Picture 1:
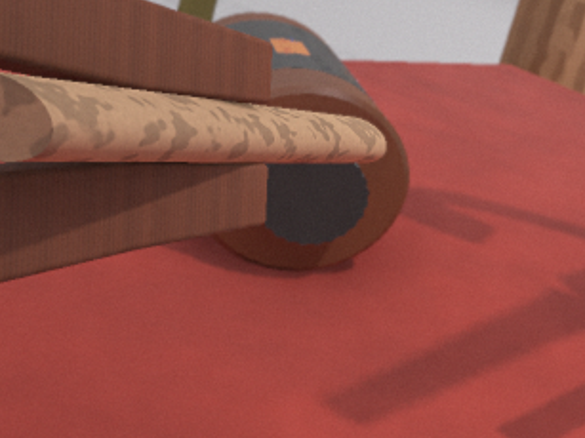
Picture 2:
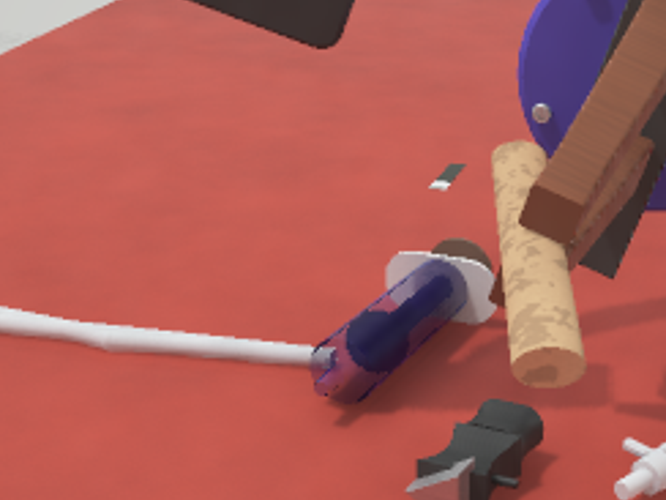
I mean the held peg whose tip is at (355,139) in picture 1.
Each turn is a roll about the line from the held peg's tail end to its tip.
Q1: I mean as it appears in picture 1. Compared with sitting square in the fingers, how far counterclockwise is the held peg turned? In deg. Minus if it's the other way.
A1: -17.3

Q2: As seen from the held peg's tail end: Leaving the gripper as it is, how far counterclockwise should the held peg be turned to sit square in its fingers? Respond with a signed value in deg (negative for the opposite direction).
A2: 17.3

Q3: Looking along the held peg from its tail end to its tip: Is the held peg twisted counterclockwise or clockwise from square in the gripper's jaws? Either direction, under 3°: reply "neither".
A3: Clockwise

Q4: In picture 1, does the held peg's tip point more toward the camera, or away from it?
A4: Away
